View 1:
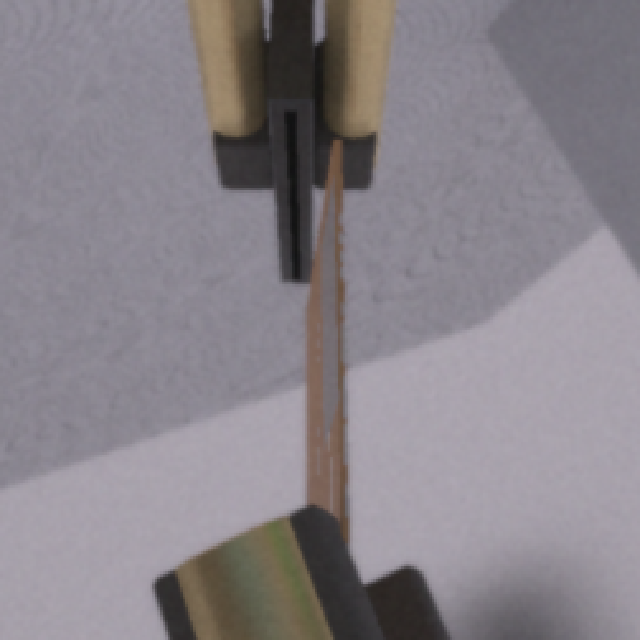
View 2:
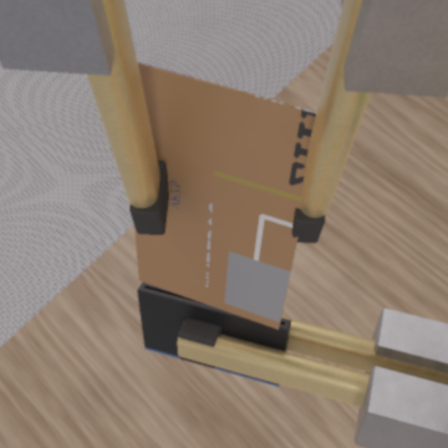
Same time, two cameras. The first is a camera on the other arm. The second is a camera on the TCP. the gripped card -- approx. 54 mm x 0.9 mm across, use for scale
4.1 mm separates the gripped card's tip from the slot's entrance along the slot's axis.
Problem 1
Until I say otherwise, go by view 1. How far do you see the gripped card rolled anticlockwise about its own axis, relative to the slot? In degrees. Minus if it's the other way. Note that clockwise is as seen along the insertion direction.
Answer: -4
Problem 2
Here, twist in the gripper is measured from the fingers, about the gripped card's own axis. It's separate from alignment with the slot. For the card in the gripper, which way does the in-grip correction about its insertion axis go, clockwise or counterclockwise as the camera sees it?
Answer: counterclockwise
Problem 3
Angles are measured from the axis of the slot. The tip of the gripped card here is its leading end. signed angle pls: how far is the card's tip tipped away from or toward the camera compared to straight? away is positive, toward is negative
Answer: +2°
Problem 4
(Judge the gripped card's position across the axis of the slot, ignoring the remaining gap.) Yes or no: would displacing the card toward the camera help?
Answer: Yes
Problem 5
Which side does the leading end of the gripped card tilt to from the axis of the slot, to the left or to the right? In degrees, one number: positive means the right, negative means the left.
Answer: -1
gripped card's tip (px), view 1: (320,240)
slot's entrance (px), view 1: (294,209)
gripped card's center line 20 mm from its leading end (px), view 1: (322,384)
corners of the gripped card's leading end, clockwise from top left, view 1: (332,144), (340,144), (311,310), (305,310)
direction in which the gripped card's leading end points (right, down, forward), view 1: [-0.01, -0.89, 0.46]
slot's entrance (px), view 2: (213,304)
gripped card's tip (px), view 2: (207,303)
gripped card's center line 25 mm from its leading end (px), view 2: (210,255)
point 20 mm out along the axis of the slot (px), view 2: (213,266)
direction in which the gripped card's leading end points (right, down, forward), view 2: [-0.10, 0.70, 0.71]
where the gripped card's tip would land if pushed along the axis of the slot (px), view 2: (207,311)
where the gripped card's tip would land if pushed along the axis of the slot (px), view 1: (320,212)
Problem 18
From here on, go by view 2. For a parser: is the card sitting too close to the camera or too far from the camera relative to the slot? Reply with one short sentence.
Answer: It is too close to the camera.
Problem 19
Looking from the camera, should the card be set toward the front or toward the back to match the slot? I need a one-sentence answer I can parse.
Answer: It should be set toward the back.
